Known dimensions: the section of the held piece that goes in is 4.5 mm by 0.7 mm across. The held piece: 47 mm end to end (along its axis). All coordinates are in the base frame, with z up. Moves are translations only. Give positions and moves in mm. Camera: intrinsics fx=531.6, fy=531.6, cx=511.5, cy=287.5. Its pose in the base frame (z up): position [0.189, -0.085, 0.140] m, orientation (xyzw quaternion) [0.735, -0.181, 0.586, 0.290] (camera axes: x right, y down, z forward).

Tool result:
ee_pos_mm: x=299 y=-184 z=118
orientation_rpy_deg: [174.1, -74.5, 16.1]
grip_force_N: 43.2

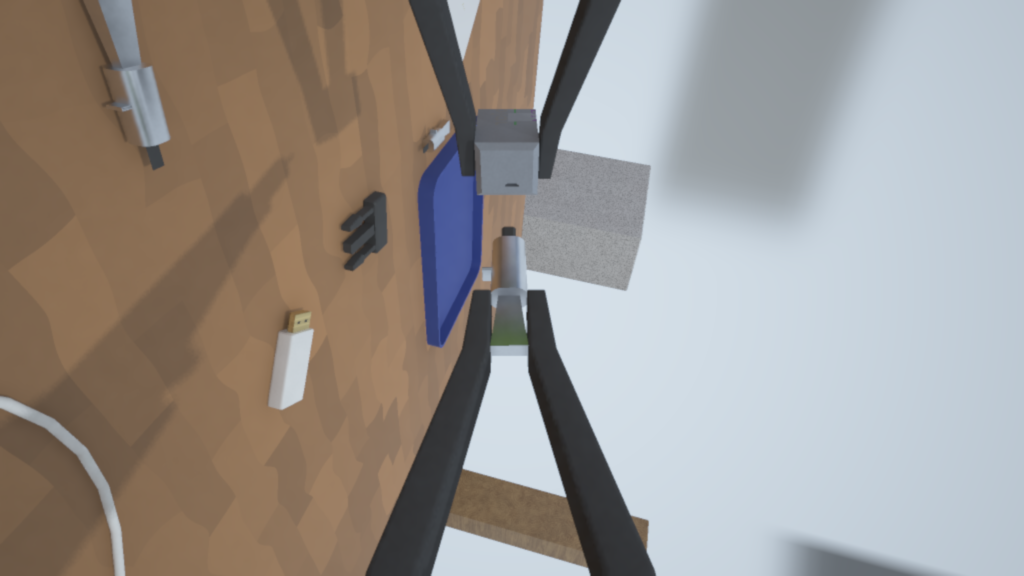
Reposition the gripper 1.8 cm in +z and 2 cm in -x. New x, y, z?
x=279 y=-184 z=136
